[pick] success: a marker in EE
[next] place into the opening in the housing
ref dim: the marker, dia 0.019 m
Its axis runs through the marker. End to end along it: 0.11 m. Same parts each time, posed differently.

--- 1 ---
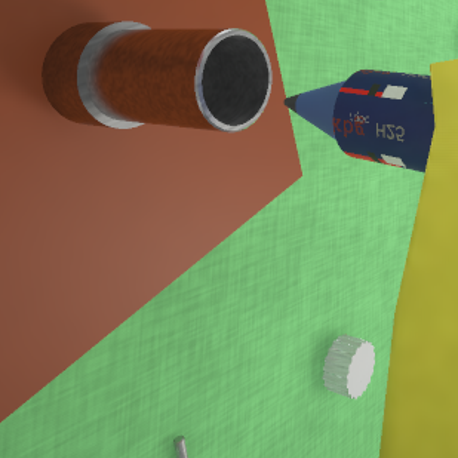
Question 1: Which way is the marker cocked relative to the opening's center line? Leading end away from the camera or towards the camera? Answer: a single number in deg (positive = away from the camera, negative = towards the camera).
+6
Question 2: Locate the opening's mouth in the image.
(237, 80)

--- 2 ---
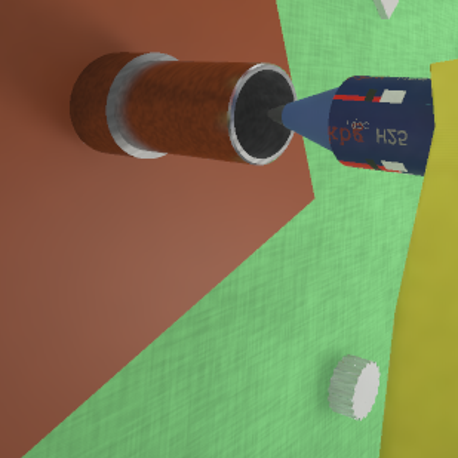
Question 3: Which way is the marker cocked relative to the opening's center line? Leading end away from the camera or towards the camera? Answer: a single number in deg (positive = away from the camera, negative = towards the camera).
0
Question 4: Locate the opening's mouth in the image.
(266, 113)
